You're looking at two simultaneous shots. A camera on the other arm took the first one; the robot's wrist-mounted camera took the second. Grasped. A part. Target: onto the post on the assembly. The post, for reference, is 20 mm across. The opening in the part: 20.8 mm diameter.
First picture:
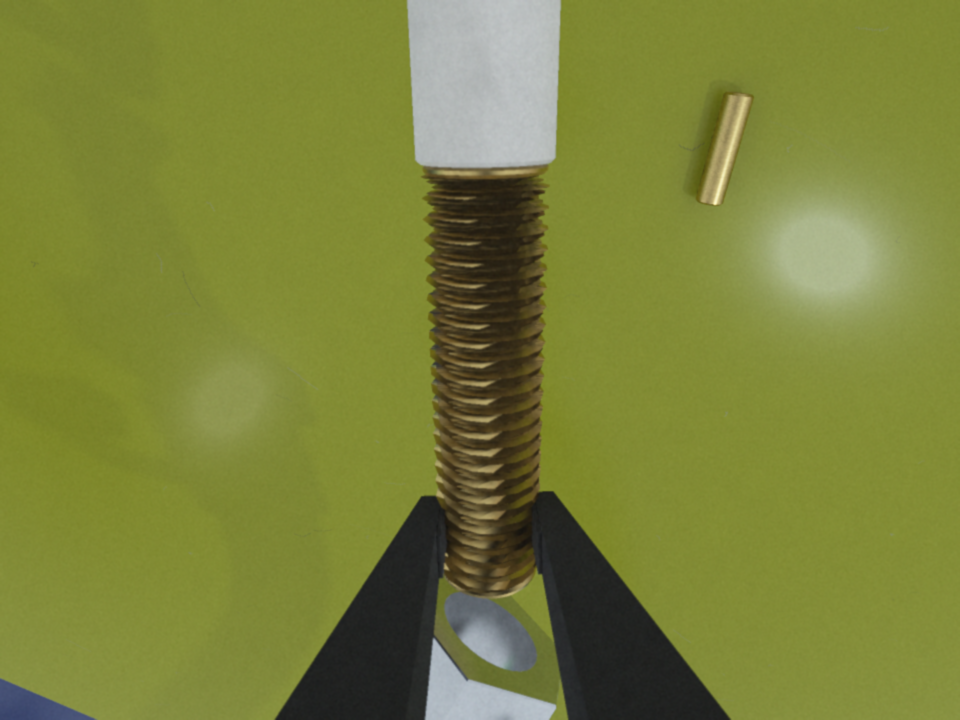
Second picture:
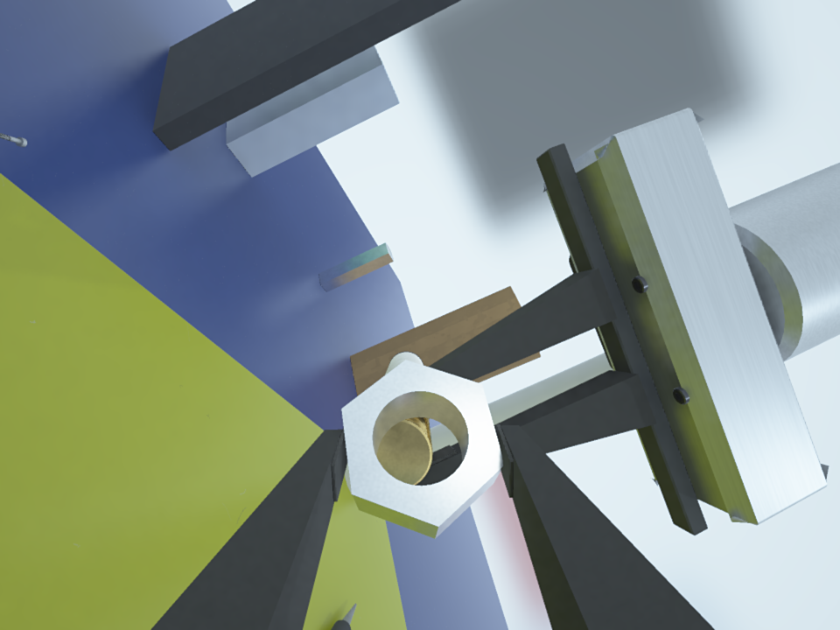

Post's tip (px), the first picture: (489, 564)
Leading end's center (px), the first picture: (490, 628)
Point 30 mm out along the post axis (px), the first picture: (489, 672)
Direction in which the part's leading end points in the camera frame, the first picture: [0.48, -0.87, -0.13]
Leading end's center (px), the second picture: (419, 458)
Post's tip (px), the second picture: (395, 455)
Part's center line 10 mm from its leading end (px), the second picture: (420, 445)
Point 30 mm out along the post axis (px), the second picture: (390, 498)
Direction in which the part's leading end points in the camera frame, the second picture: [-0.01, 0.52, 0.85]
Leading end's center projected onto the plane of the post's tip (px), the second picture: (419, 446)
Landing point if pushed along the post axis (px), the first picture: (490, 588)
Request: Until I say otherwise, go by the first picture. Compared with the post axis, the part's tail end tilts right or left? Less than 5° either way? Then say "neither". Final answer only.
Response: Left
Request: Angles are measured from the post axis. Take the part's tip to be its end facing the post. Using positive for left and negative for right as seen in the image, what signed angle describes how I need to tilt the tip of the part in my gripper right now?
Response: 30°
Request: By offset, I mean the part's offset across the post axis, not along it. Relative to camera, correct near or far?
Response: Far
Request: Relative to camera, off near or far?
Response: Near
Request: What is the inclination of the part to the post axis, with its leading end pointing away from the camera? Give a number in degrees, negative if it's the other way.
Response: 14
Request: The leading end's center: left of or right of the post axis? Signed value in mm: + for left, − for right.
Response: -0.2
